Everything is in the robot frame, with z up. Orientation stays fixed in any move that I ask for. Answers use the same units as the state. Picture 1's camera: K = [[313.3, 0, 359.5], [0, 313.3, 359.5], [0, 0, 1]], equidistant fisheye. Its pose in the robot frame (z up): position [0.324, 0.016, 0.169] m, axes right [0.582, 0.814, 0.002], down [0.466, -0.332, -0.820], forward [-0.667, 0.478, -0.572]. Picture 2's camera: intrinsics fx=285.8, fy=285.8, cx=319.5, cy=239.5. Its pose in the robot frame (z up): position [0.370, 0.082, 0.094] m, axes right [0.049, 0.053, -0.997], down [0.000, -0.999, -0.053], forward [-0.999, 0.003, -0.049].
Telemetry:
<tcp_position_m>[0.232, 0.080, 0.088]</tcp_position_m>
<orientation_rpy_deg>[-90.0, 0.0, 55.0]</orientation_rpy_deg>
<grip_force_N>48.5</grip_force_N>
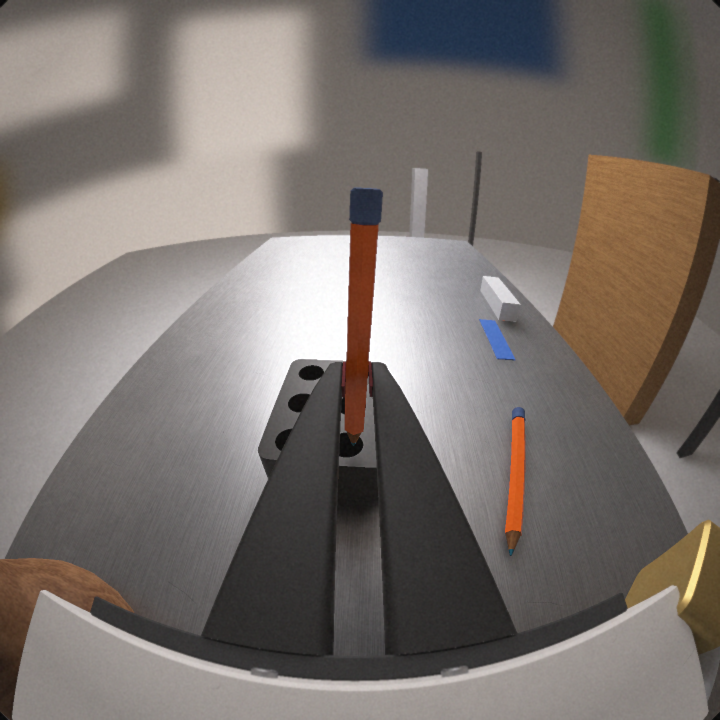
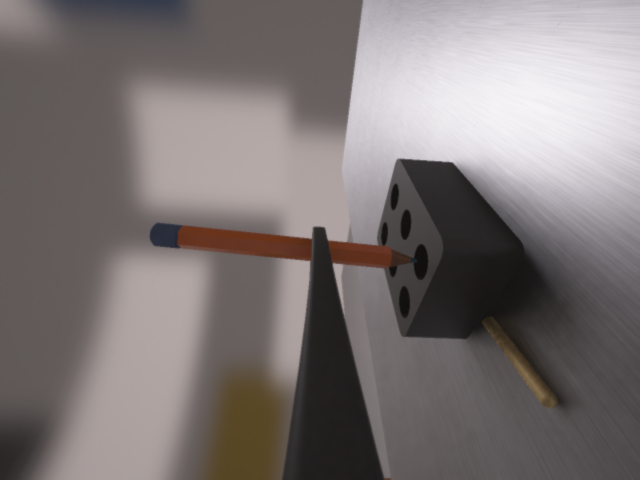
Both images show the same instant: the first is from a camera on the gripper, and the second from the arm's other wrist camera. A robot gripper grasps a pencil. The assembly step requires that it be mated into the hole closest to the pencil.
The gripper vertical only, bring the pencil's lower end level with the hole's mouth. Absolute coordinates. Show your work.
Now at [0.232, 0.080, 0.088]
Move by [0.000, 0.000, -0.004]
x: 0.232 + 0.000 = 0.232
y: 0.080 + 0.000 = 0.080
z: 0.088 - 0.004 = 0.084
So: [0.232, 0.080, 0.084]
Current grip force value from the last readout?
48.5 N
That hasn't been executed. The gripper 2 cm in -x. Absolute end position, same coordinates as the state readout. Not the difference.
[0.212, 0.080, 0.088]
